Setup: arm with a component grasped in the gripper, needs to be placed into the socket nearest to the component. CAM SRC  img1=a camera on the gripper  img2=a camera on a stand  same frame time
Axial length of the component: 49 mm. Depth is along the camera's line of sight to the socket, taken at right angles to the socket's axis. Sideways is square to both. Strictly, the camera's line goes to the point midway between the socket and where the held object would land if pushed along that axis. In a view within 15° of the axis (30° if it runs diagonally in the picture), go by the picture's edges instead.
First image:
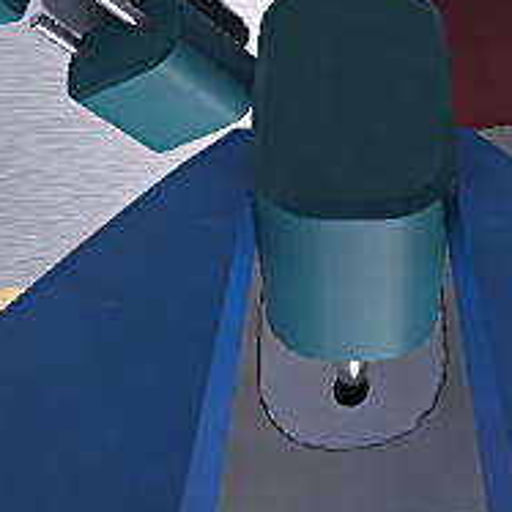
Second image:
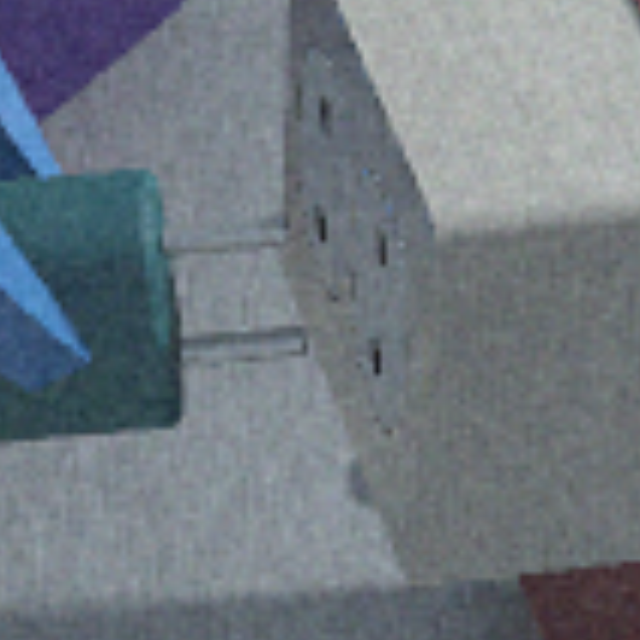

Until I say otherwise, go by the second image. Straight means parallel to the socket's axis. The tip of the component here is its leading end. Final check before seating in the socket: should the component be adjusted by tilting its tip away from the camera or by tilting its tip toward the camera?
It should be adjusted by tilting its tip 15° away from the camera.
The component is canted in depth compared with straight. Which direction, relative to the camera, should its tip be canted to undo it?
Away from the camera
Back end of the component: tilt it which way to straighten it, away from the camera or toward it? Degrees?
Toward the camera, 15°
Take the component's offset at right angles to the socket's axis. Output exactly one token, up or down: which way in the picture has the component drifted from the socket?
up
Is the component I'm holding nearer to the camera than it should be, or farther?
It's farther than it should be.
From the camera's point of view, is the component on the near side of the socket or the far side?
The far side.
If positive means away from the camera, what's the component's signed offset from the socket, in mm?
+0.9 mm
